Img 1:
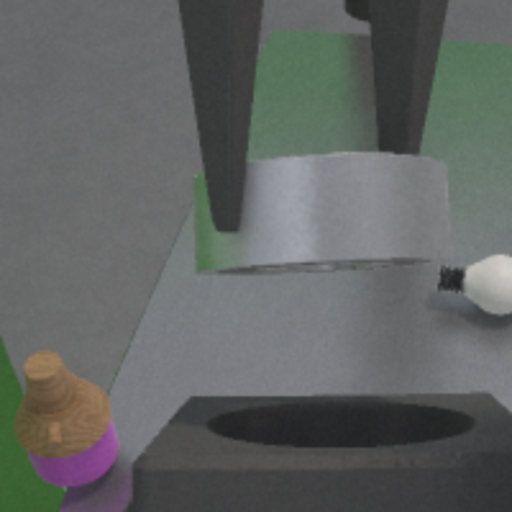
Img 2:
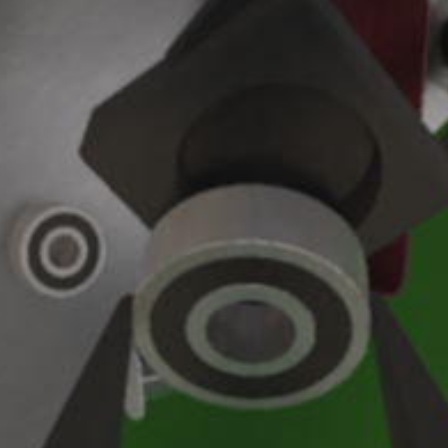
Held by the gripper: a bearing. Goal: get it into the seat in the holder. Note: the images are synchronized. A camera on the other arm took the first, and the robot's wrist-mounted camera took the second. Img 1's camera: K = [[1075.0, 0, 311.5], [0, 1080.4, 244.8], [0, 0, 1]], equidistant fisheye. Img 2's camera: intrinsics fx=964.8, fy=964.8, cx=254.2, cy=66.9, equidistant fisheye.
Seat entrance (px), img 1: (341, 422)
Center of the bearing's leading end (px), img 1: (324, 267)
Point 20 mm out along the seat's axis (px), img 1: (340, 299)
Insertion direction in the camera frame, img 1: [0.01, 1.00, 0.01]
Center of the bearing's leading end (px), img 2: (253, 274)
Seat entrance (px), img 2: (278, 176)
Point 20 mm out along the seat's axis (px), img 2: (280, 229)
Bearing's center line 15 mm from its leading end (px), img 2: (250, 328)
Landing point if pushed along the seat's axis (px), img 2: (254, 204)
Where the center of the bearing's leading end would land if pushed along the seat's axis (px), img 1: (325, 413)
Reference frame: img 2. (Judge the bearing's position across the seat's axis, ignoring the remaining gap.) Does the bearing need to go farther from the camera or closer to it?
Closer to the camera, by 7.1 mm.
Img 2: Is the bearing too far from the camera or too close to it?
Too far from the camera, by 7.1 mm.
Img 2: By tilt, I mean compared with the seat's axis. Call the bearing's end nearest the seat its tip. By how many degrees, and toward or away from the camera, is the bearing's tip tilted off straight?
4 degrees, toward the camera.
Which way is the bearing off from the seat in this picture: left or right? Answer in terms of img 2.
left
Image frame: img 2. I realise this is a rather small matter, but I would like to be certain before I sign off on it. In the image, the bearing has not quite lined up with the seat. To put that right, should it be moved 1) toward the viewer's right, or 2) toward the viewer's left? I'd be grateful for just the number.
1
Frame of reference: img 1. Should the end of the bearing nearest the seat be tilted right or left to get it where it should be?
left
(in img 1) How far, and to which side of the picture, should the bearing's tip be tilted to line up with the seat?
2° to the left
